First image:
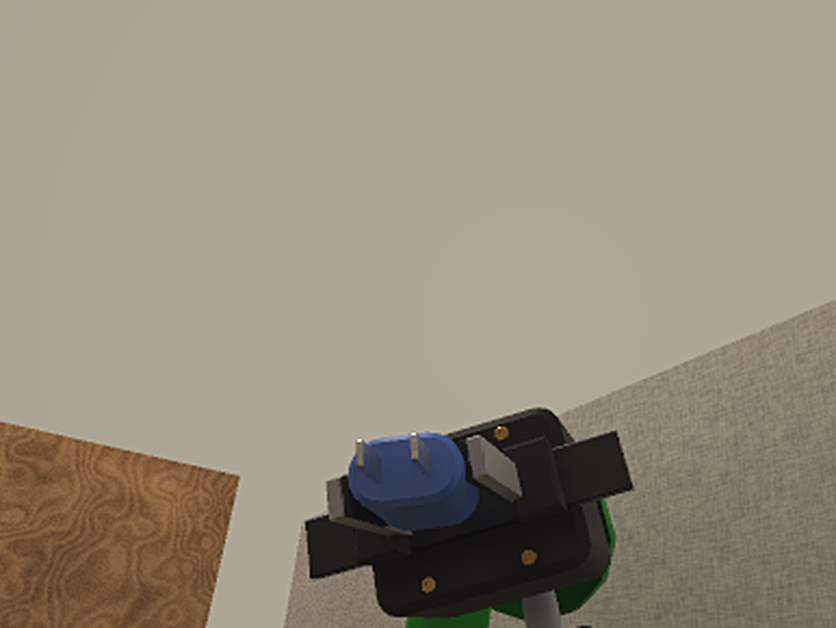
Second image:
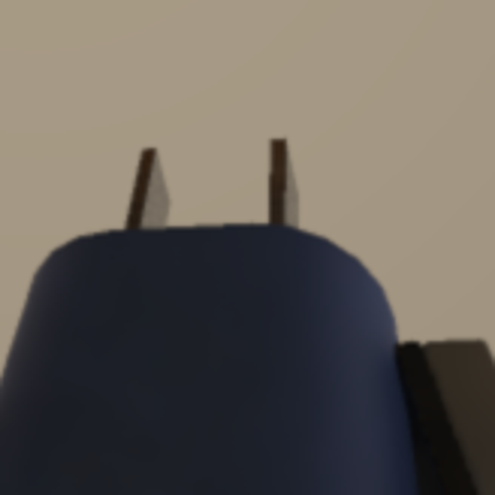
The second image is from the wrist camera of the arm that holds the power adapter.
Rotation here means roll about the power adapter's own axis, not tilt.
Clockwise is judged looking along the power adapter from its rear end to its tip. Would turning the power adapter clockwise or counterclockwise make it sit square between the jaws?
clockwise
